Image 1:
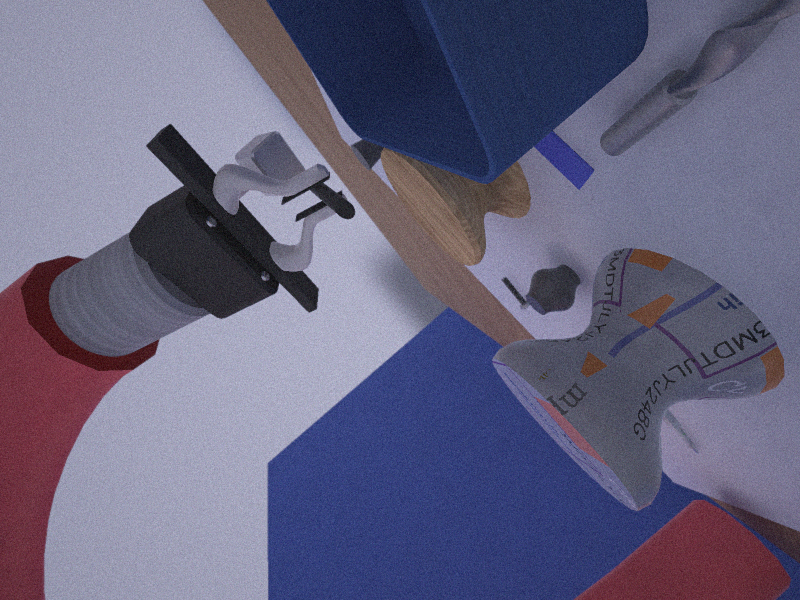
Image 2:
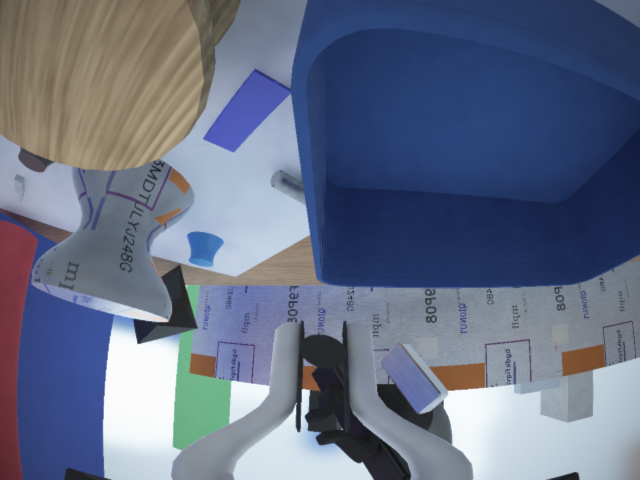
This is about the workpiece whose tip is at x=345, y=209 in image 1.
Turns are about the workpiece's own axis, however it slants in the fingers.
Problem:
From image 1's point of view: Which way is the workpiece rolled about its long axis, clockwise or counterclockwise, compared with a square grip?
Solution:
Counterclockwise
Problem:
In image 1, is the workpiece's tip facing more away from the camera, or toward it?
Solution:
Toward
